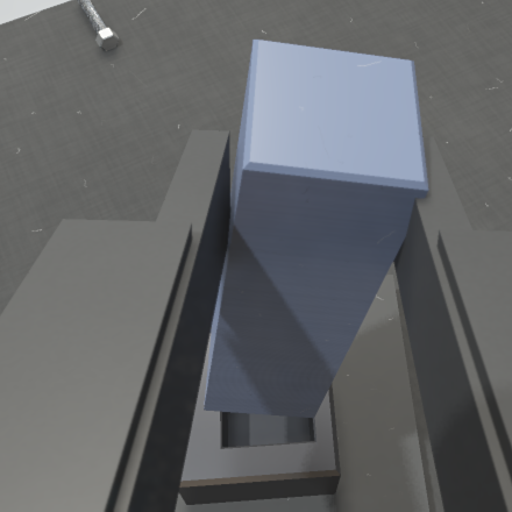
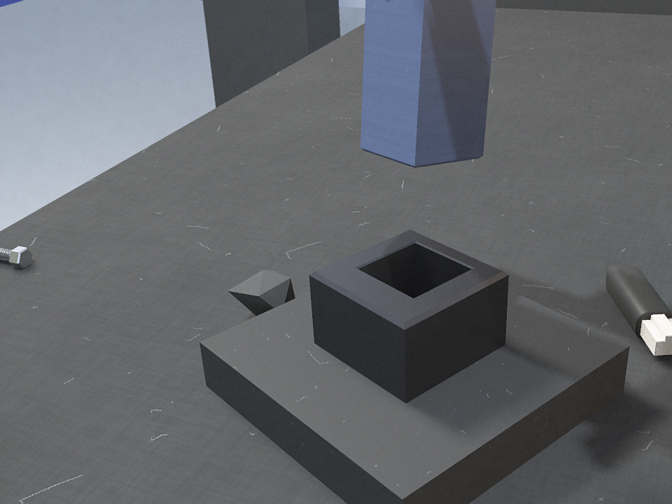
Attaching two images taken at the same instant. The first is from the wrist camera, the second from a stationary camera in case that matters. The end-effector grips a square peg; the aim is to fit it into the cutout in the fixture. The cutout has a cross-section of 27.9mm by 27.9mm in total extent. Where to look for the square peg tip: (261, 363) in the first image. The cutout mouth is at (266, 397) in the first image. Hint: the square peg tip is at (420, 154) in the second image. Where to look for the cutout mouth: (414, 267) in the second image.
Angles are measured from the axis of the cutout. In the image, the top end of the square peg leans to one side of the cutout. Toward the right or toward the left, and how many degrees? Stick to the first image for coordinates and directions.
Toward the right, 9°
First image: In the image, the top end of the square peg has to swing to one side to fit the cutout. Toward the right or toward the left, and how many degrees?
Toward the left, 9°
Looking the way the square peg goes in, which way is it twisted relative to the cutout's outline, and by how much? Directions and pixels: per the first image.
Clockwise, 5°
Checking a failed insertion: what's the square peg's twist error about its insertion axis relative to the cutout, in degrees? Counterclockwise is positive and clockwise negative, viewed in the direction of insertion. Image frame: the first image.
-5°
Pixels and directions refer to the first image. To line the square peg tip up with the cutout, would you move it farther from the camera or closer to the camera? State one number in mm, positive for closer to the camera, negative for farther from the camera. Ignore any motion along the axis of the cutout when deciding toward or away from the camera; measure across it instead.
-4.1
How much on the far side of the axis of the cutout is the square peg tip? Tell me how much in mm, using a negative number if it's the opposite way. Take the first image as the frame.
-4.1
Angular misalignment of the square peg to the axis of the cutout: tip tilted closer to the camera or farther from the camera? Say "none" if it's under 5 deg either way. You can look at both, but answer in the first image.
none
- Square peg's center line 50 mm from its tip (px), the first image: (290, 264)
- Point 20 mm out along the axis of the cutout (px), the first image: (265, 376)
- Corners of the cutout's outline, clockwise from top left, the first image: (221, 357), (307, 352), (314, 440), (222, 447)
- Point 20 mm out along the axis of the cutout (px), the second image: (413, 215)
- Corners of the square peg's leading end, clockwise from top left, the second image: (364, 150), (426, 142), (478, 158), (414, 168)
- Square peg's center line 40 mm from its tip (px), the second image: (428, 24)
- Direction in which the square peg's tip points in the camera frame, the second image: [-0.02, 0.94, 0.34]
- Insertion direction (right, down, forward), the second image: [0.05, 0.88, 0.47]
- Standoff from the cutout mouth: 43.1 mm
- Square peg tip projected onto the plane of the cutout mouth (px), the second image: (421, 272)
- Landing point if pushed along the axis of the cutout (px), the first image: (265, 411)
